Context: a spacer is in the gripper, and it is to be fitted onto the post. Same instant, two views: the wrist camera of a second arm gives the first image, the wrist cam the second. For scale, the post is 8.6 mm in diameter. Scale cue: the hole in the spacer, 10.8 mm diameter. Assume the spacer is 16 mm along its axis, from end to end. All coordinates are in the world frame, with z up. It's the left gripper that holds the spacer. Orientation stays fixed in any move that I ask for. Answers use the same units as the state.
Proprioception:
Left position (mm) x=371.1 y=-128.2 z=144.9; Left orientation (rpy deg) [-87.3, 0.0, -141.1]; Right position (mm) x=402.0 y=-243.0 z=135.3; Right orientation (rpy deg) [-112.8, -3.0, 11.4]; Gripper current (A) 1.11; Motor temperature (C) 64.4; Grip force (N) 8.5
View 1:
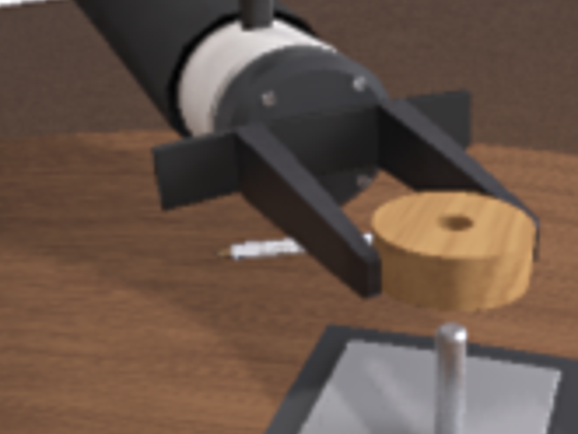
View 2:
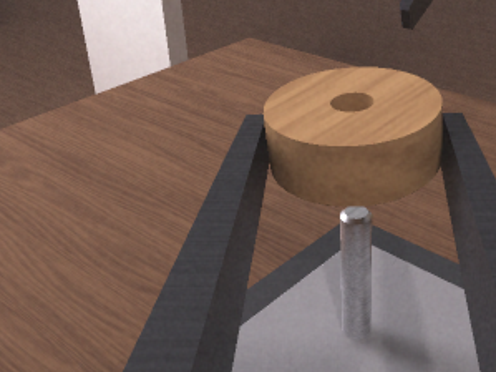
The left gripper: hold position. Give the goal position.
x=371.1 y=-128.2 z=144.9
